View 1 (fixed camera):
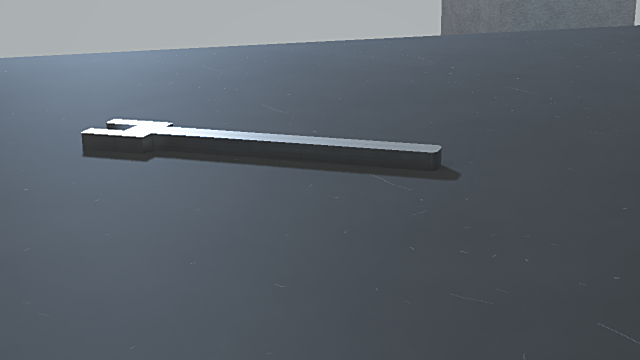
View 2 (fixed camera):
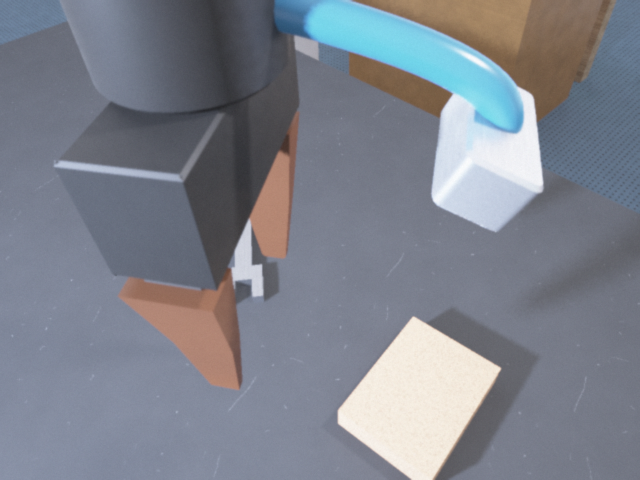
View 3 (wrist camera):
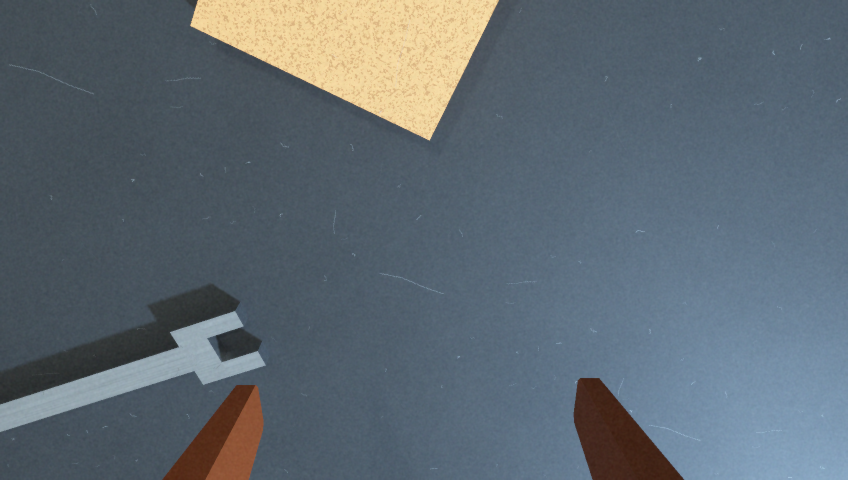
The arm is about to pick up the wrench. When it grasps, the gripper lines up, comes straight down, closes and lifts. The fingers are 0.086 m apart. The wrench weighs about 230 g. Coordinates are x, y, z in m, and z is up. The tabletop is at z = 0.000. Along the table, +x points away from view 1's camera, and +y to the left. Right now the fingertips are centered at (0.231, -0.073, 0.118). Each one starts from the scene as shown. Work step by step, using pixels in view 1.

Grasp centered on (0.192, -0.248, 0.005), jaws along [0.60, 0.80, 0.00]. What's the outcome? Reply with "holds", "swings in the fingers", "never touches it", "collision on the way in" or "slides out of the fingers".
Open fingertips: (179, 135) and (308, 158)
Their height above the table: 0.005 m
Way in: a finger hits the wrench at (171, 128).
Answer: collision on the way in

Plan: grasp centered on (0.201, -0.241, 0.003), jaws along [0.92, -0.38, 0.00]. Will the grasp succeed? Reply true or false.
Open fingertips: (186, 165) and (265, 128)
Their height above the table: 0.003 m
Way in: clear.
The fingers overlap it by 0.006 m from their tips.
Width at the pads: 0.016 m
Once gripped, the pads press on it head-on.
Weight: about 230 g
Center of mass: (243, 144), 0.009 m horizontally from the middle of where it's gripped
The pads can hold that.
Answer: true

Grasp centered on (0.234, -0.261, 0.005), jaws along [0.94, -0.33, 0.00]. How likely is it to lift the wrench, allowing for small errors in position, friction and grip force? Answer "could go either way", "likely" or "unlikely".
Open fingertips: (240, 145) and (299, 112)
Their height above the table: 0.005 m
Way in: a finger hits the wrench at (247, 140).
Answer: unlikely

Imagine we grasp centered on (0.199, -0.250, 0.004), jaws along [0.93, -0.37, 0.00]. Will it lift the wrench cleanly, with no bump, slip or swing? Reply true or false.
Open fingertips: (204, 164) and (280, 127)
Their height above the table: 0.004 m
Way in: clear.
The fingers overlap it by 0.005 m from their tips.
Width at the pads: 0.015 m
Once gripped, the pads press on it head-on.
Weight: about 230 g
Center of mass: (243, 144), 0.000 m horizontally from the middle of where it's gripped
The pads can hold that.
Answer: true

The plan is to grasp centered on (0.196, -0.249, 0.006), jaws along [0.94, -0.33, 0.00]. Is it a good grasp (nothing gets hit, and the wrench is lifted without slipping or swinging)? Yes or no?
Open fingertips: (207, 161) and (276, 124)
Their height above the table: 0.006 m
Way in: clear.
The fingers overlap it by 0.003 m from their tips.
Width at the pads: 0.015 m
Once gripped, the pads press on it head-on.
Weight: about 230 g
Center of mass: (243, 144), 0.001 m horizontally from the middle of where it's gripped
The pads can hold that.
Answer: Yes

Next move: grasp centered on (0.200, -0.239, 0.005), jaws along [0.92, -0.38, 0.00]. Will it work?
Open fingertips: (180, 160) and (261, 124)
Their height above the table: 0.005 m
Way in: clear.
The fingers overlap it by 0.004 m from their tips.
Width at the pads: 0.016 m
Once gripped, the pads press on it head-on.
Weight: about 230 g
Center of mass: (243, 144), 0.010 m horizontally from the middle of where it's gripped
The pads can hold that.
Answer: Yes.
